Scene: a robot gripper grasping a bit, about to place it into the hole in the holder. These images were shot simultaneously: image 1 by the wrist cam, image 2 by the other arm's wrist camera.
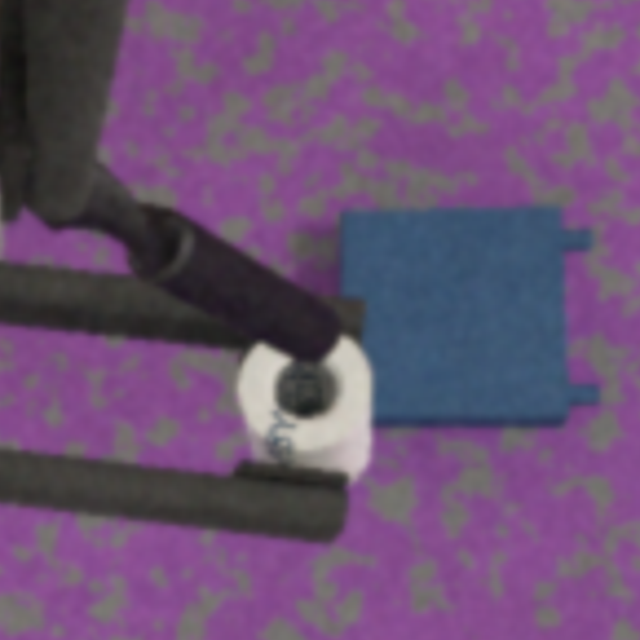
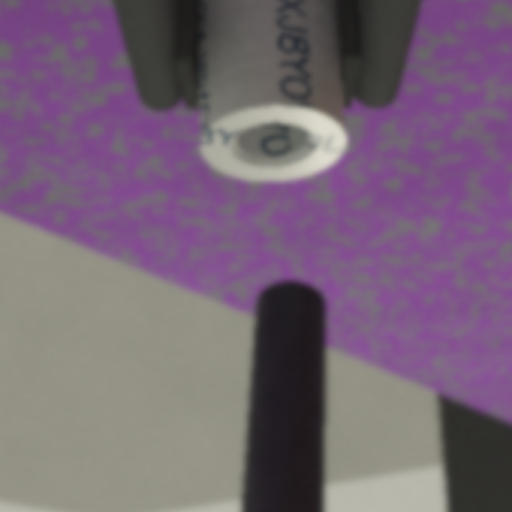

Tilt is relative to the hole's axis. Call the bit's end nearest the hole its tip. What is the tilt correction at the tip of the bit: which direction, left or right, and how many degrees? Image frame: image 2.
Left, 4°
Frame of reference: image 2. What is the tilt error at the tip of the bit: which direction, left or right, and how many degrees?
Right, 4°
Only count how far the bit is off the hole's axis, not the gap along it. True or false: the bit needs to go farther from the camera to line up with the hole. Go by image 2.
False
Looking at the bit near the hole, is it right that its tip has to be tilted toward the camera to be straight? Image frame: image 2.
Yes
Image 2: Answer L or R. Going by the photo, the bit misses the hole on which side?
R
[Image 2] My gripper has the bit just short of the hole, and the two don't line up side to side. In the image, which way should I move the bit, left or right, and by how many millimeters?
Left, 1.5 mm
